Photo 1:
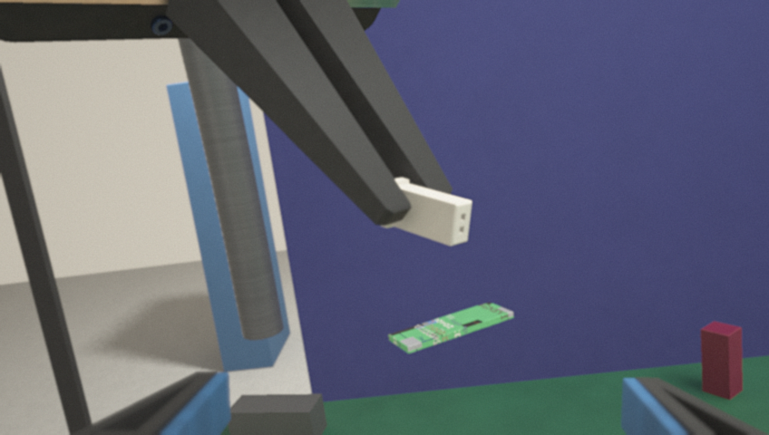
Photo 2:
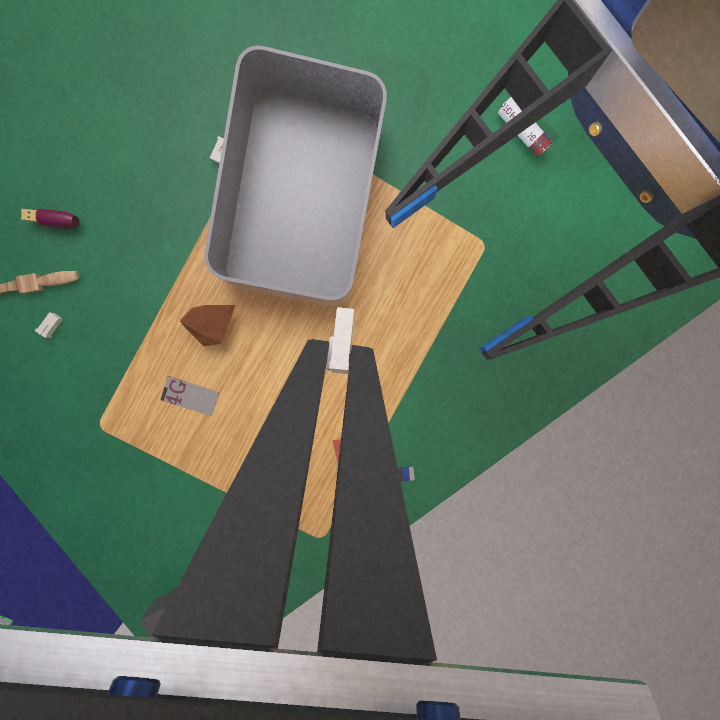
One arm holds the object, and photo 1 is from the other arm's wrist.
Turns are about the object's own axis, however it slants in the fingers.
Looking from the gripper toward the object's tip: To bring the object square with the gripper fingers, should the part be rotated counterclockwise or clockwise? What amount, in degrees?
Clockwise, 5°

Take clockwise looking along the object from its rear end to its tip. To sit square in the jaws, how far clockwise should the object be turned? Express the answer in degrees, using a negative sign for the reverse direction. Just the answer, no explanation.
5
